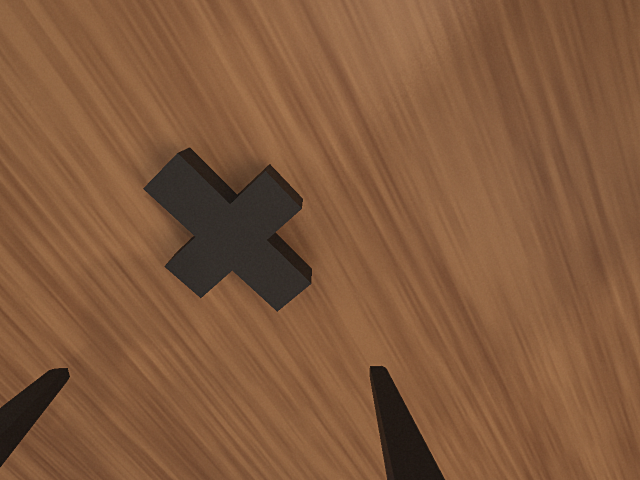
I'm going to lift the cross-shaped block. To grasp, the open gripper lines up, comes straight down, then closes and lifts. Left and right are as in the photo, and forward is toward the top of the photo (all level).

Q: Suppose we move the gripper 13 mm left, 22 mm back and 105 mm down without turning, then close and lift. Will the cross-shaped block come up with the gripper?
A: No.

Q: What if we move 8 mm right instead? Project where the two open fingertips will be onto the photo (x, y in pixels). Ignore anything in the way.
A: (93, 372) and (393, 369)

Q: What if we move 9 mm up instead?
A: (52, 391) and (373, 388)

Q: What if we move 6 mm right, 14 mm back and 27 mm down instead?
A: (130, 355) and (373, 353)

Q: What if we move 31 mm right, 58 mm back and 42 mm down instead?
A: (215, 414) and (419, 412)

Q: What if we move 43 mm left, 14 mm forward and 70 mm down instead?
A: (57, 249) and (261, 248)

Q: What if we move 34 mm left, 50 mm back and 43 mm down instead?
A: (72, 398) and (279, 397)

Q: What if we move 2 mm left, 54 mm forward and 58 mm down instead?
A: (117, 169) and (352, 168)
